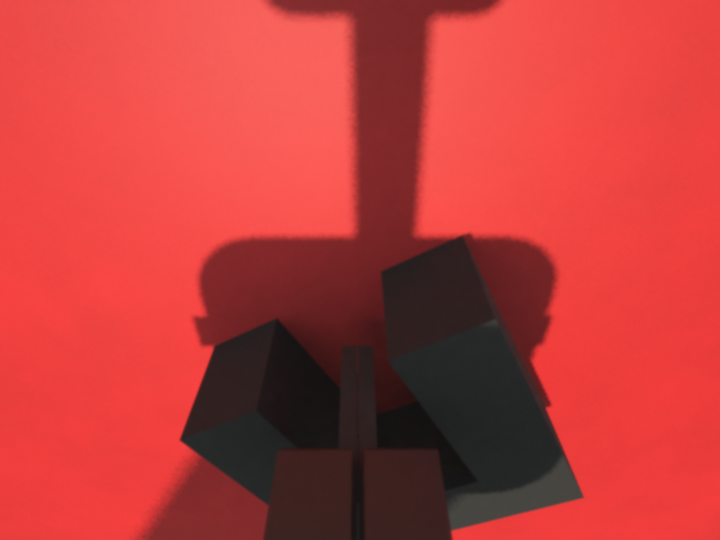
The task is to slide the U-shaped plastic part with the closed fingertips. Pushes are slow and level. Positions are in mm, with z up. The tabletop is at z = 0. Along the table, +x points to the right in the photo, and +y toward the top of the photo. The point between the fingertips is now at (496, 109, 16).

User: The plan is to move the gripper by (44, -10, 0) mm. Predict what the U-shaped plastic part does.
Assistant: It slides, and turns clockwise by about 30° (seen from above).
